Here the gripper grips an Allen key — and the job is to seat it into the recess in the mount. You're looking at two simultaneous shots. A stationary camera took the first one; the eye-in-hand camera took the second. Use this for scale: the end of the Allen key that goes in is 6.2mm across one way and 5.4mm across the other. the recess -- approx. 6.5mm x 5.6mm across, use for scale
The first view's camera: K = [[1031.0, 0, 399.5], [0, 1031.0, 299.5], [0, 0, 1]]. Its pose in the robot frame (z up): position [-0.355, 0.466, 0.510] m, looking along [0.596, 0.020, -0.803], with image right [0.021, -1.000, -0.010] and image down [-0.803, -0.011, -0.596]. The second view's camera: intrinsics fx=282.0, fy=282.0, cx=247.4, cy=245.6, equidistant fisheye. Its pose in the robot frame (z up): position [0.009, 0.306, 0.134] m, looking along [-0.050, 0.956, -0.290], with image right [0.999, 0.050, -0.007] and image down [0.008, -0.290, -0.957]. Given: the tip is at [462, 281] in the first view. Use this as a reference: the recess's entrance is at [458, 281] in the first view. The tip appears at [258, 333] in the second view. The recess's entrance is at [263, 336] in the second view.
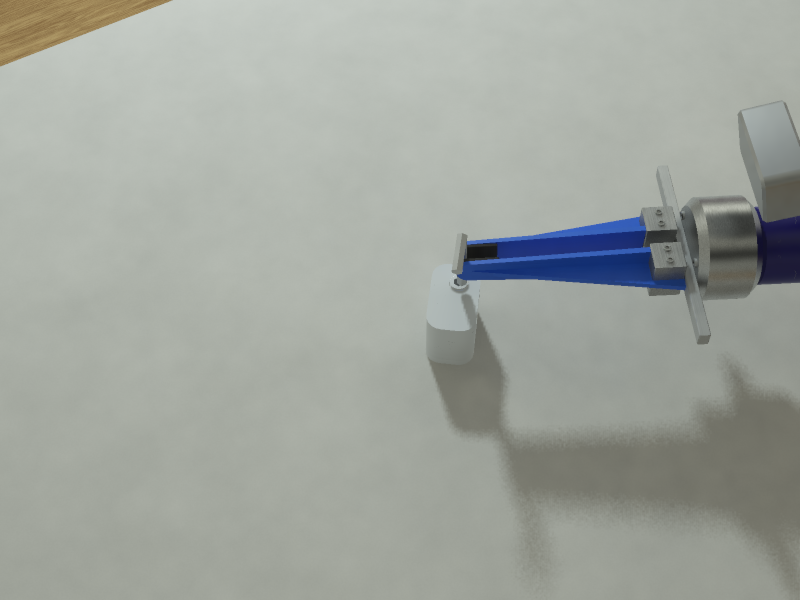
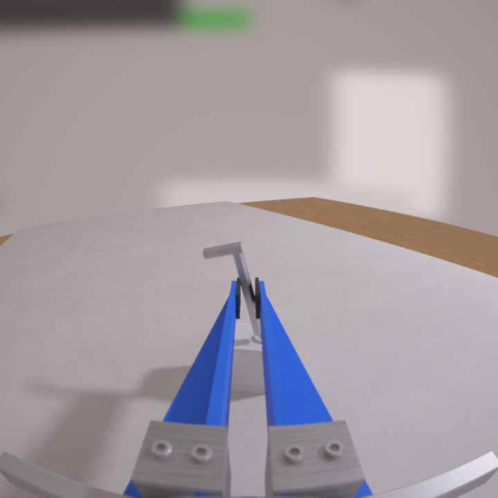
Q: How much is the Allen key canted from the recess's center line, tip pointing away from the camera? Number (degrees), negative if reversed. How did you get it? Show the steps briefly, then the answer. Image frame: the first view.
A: Tip at [462, 281]
50 mm back along its center line: [461, 242]
If it were straight, that would be at [465, 224]
The difference has a component of 16.6 px closer to the camera
At about 1.43 px/mm, that's 16.6 / 1.43 = 11.6 mm
Its rear end leans asin(11.6 / 50) = 13° that way, so its tip points farther from the camera
So: 13

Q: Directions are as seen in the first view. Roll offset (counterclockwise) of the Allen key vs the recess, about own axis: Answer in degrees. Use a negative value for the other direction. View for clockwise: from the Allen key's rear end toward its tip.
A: -2

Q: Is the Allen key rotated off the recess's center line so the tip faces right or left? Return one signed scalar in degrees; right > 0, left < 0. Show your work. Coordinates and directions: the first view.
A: Tip at [462, 281]
50 mm back along its center line: [461, 242]
If it were straight, that would be at [465, 224]
The difference has a component of 3.2 px left
At about 1.88 px/mm, that's 3.2 / 1.88 = 1.7 mm
Its rear end leans asin(1.7 / 50) = 2° that way, so its tip points right
So: 2

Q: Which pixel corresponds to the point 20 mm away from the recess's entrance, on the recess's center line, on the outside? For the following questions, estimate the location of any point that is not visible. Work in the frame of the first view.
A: [460, 260]

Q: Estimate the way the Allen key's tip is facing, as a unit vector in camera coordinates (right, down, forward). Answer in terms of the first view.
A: [0.06, 0.40, 0.92]

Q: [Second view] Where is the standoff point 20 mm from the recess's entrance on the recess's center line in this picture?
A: [263, 307]

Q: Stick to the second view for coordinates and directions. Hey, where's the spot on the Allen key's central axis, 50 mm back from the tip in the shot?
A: [237, 252]

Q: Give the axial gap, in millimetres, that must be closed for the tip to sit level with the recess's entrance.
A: 3.3 mm

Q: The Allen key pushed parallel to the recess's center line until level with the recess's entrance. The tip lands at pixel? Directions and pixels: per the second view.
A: [258, 337]

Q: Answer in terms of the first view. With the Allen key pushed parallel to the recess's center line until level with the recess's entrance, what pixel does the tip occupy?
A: [462, 285]

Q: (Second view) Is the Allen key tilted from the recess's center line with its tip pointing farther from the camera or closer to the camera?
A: closer

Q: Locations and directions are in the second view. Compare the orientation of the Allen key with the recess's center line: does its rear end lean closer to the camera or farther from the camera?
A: farther

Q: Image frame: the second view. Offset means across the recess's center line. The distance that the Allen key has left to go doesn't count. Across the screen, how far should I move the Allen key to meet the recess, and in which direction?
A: 2.4 mm to the right
